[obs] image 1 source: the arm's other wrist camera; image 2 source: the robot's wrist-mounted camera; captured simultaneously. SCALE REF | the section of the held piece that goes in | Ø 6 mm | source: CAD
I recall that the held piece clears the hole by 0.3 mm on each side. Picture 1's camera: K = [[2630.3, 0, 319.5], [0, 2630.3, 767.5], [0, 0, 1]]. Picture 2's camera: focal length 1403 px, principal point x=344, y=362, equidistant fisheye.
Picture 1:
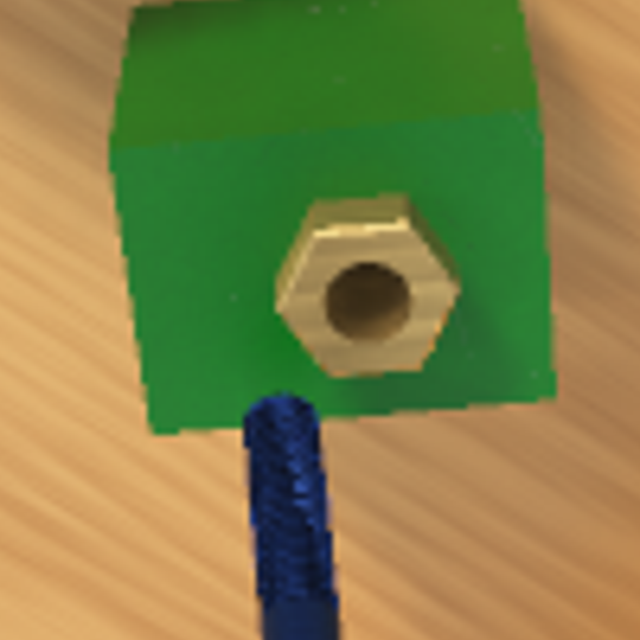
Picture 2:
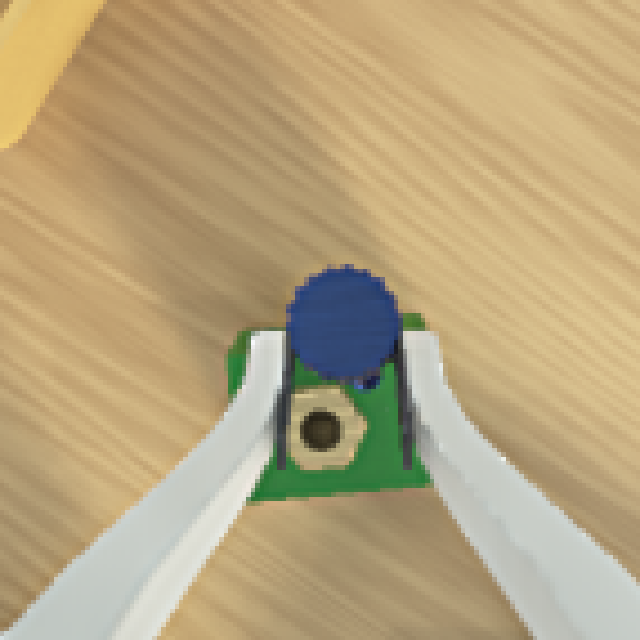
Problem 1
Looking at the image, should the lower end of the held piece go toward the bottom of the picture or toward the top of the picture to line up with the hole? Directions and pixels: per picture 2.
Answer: Down
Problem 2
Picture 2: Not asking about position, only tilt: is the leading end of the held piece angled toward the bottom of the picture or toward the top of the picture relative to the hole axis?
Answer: Down
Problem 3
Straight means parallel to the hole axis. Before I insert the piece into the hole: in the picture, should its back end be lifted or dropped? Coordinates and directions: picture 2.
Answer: Dropped
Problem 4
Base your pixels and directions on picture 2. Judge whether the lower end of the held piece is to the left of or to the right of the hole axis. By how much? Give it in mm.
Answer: 6.6 mm right
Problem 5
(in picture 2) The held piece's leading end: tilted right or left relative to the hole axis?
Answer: Right
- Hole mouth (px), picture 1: x=368, y=303
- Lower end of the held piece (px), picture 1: x=280, y=419
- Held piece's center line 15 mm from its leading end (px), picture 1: x=294, y=565
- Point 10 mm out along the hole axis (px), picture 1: x=370, y=362
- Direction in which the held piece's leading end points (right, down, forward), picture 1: [-0.08, -0.79, 0.60]
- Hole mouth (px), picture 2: x=321, y=430
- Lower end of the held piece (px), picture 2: x=364, y=372
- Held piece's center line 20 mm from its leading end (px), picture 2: x=355, y=349
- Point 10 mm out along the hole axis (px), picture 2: x=320, y=444
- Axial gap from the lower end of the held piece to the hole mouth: 1.0 mm
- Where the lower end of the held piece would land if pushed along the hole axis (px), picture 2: x=364, y=371
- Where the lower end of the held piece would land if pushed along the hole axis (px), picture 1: x=280, y=413
